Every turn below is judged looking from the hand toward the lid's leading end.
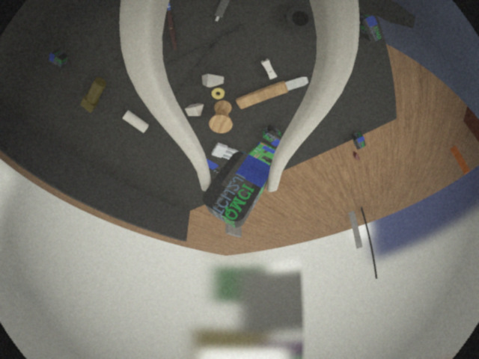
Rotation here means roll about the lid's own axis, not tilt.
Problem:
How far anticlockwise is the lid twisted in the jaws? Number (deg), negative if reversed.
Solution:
-31
